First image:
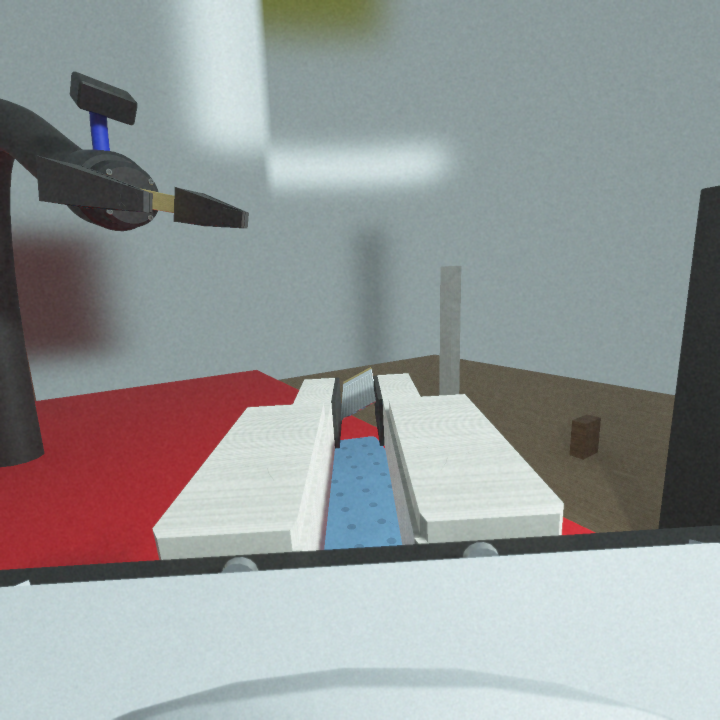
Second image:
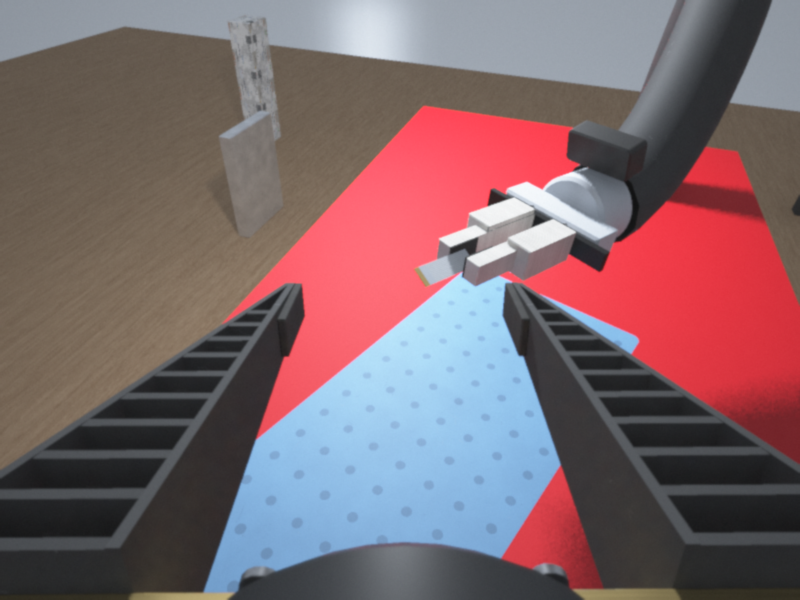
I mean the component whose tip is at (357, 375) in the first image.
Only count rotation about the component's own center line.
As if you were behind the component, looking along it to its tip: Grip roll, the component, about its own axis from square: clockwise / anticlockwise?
anticlockwise
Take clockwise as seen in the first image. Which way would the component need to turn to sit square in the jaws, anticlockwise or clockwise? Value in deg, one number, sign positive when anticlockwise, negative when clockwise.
-26
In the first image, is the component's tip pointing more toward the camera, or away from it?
away
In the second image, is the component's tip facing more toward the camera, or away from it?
toward
